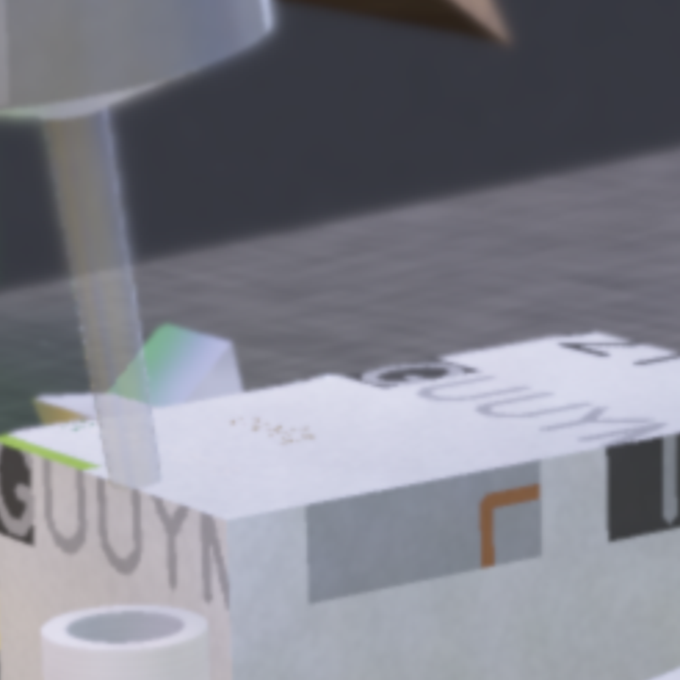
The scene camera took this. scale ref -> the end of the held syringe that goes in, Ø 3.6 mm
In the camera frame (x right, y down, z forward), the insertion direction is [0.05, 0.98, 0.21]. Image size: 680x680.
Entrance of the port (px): [124, 627]
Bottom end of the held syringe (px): [135, 481]
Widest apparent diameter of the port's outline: 119 px
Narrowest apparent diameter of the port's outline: 32 px
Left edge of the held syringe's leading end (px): [110, 485]
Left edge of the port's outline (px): [65, 629]
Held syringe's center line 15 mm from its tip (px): [91, 217]
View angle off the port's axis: 75°
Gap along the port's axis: 7.8 mm
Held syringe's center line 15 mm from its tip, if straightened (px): [125, 210]
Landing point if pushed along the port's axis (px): [141, 619]
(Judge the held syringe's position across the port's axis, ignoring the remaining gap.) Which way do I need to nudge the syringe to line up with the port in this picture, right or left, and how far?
Left, 0.9 mm
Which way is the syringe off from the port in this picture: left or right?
right
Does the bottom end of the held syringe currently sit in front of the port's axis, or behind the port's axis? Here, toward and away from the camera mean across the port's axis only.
Behind
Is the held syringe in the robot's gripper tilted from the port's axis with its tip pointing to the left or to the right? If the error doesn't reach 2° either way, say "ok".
Right
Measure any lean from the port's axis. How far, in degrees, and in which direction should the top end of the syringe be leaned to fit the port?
7° to the right
